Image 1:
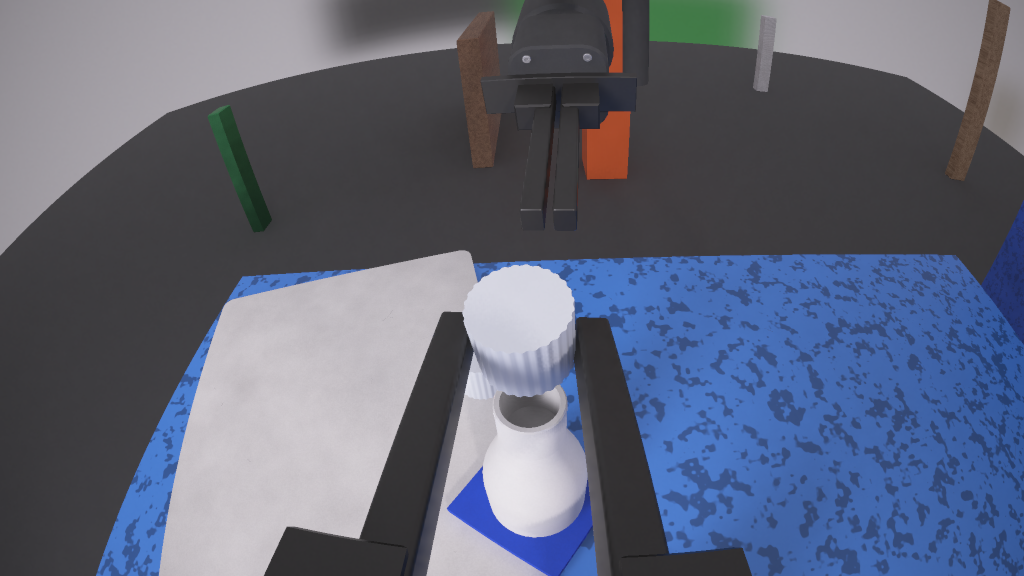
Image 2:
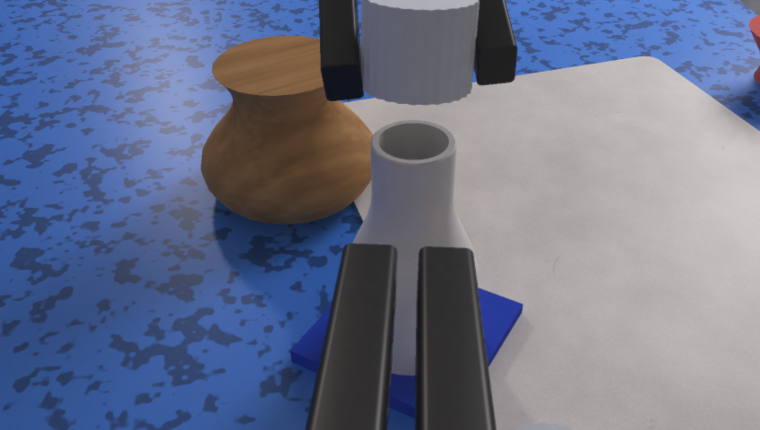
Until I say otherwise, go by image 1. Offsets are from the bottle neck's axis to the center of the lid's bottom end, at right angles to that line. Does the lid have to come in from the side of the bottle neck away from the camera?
Yes

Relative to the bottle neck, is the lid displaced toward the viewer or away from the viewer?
Away from the viewer

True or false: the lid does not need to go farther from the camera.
True

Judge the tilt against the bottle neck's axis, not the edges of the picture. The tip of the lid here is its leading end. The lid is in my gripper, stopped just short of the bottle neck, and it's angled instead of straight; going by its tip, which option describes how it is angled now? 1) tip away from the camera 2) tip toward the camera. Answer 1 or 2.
1

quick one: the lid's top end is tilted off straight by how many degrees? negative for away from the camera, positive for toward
+8°

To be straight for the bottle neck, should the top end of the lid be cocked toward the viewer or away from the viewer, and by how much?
Away from the viewer, 8°

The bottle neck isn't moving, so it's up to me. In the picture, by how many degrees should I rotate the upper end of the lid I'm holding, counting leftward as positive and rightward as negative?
-3°

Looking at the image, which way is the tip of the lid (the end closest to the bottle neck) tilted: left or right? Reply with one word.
right

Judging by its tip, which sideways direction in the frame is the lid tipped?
Right
